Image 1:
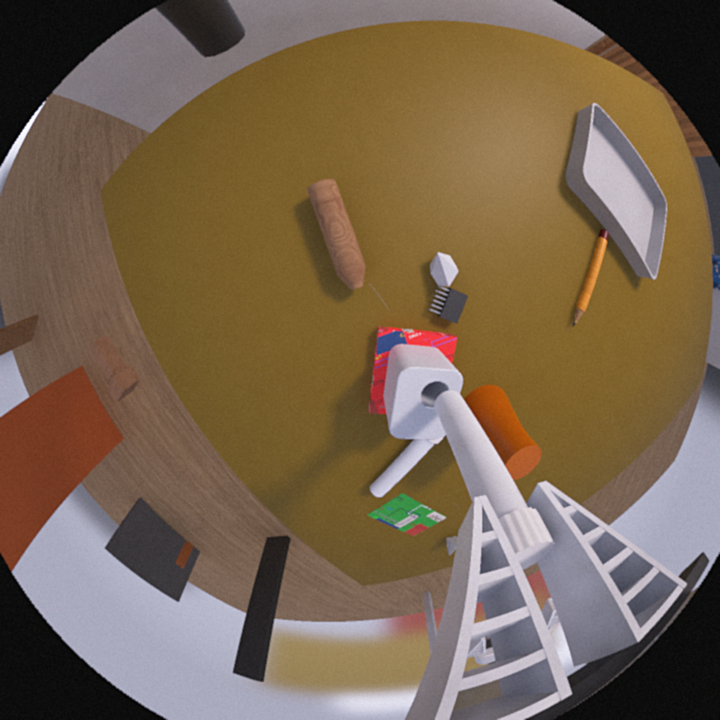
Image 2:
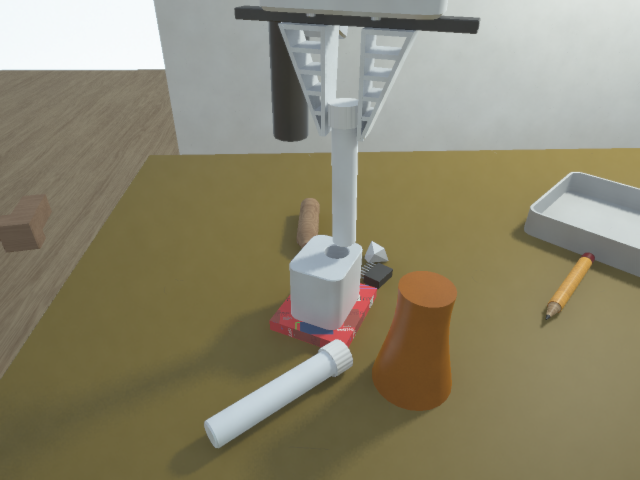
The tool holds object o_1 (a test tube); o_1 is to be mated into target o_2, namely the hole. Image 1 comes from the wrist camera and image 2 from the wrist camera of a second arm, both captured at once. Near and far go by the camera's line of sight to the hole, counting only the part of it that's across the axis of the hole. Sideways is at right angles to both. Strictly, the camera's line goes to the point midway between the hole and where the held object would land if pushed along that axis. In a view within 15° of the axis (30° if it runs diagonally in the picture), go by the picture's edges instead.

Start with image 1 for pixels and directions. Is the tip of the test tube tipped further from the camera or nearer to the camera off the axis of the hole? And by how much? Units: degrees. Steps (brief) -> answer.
If it were straight, the test tube would be seen about 36° from end-on
It's seen about 34° from end-on
Its back end leans 36 - 34 = 2° nearer to the camera, so its tip points further from the camera
=> further, 2°

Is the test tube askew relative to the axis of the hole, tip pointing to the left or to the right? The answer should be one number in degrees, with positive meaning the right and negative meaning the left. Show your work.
Tip at (448, 402)
50 mm back along its center line: (479, 463)
If it were straight, that would be at (483, 463)
The difference has a component of 3.4 px to the left
At about 2.54 px/mm, that's 3.4 / 2.54 = 1.3 mm
Its back end leans asin(1.3 / 50) = 1° that way, so its tip points to the right
=> 1

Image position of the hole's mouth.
(435, 395)

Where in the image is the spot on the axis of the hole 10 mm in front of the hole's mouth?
(439, 403)

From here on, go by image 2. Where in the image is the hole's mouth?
(336, 251)

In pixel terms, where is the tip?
(344, 241)

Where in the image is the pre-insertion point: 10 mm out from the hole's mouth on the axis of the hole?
(337, 239)

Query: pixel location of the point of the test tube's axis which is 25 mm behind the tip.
(344, 209)

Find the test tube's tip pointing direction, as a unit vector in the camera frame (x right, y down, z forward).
[0.02, 0.85, 0.53]

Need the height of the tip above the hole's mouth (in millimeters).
9.2 mm

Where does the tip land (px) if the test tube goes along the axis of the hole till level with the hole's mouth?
(343, 252)

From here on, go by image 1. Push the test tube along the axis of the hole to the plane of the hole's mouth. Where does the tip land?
(443, 394)

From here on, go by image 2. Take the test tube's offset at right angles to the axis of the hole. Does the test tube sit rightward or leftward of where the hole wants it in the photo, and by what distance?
Rightward, 4.9 mm

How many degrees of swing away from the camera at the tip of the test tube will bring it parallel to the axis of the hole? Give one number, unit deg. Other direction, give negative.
1

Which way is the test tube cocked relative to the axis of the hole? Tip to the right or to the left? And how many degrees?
right, 2°

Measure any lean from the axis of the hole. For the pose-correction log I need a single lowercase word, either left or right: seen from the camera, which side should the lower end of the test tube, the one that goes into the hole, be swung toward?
left
